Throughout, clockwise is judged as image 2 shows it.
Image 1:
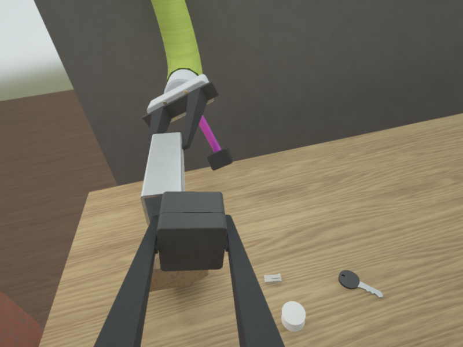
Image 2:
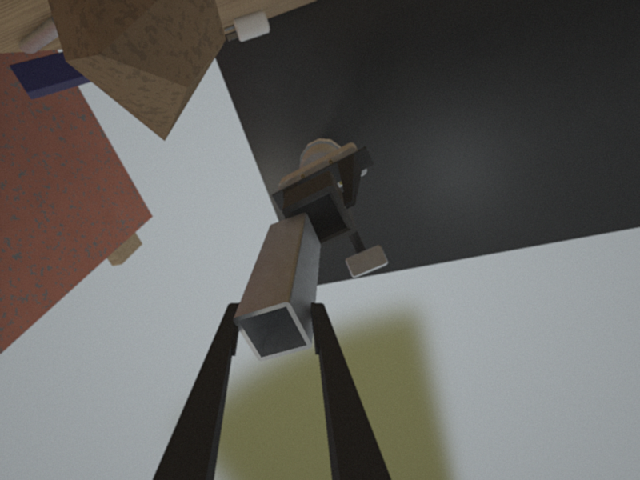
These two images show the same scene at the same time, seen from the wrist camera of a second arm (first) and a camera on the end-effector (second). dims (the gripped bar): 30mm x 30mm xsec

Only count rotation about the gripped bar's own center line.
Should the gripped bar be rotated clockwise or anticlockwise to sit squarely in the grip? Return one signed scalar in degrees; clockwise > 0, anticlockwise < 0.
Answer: 25.8
